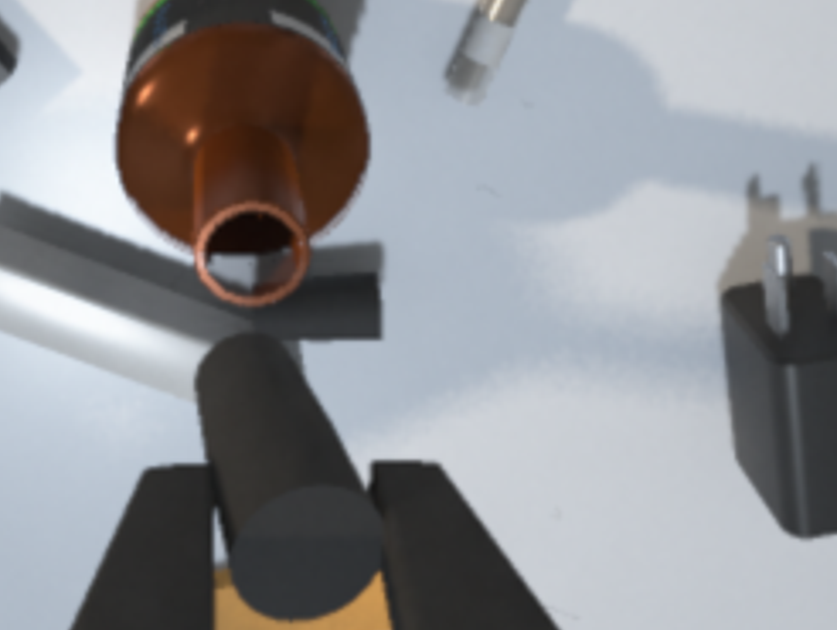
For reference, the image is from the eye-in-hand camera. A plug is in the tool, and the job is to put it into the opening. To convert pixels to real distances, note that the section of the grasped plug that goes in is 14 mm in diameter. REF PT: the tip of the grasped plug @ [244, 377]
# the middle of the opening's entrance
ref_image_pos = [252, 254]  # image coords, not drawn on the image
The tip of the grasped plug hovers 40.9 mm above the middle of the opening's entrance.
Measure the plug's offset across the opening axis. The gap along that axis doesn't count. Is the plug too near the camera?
Yes

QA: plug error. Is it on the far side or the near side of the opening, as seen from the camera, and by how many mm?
Near side, 7 mm

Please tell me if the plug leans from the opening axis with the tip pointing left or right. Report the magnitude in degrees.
Left, 10°

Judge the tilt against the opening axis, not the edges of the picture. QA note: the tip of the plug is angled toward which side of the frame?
Left

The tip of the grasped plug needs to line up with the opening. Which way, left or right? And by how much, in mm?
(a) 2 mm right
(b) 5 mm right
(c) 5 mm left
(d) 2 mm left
a

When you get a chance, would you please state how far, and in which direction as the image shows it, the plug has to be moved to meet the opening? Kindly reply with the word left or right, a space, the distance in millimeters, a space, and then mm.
right 2 mm
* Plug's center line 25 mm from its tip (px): [301, 533]
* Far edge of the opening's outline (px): [255, 297]
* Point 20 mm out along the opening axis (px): [258, 329]
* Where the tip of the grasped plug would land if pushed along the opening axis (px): [234, 211]
